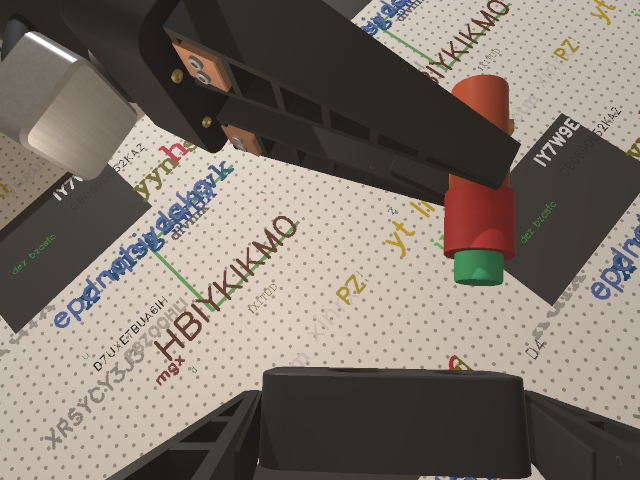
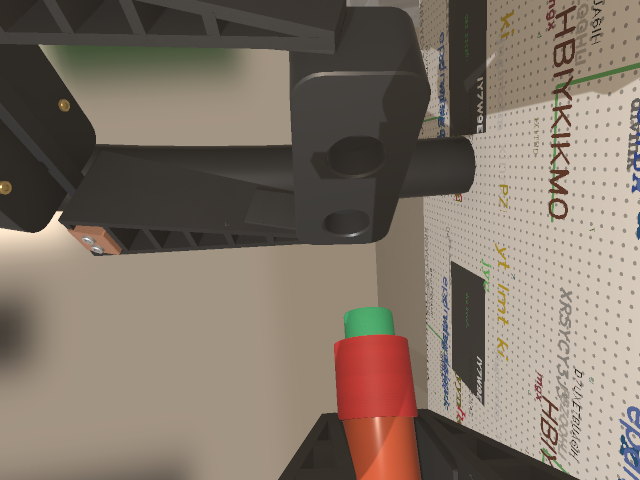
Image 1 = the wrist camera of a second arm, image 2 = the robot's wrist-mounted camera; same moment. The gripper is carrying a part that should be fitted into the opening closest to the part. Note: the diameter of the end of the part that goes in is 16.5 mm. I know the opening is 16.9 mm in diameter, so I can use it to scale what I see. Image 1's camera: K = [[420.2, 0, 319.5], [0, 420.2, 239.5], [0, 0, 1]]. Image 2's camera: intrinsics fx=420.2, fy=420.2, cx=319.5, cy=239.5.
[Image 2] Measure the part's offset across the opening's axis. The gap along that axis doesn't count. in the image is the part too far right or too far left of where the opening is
too far right
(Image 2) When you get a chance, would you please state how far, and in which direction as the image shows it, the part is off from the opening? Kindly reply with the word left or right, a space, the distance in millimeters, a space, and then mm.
right 4.1 mm
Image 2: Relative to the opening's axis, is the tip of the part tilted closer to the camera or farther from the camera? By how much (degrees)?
closer, 4°
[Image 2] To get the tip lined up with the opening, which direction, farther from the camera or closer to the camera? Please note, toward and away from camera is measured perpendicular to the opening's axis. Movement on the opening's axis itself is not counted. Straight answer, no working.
closer
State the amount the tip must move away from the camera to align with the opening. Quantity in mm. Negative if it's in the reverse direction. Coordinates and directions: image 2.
-9.9
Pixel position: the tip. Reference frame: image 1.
[478, 282]
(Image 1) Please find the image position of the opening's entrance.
[461, 372]
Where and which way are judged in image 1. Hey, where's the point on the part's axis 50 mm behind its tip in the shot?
[478, 153]
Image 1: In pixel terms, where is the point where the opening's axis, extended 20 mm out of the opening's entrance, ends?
[457, 311]
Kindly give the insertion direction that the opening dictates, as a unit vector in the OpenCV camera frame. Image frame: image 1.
[-0.02, 0.97, -0.23]
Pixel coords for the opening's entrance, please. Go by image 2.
[346, 224]
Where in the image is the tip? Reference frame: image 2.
[367, 313]
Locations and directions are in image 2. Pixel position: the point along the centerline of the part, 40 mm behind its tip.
[380, 444]
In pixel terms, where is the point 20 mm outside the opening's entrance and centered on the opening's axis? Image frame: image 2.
[351, 274]
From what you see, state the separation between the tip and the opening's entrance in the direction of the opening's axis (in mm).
30.4 mm
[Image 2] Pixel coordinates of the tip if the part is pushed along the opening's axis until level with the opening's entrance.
[359, 237]
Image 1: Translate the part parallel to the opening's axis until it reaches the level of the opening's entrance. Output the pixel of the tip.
[484, 372]
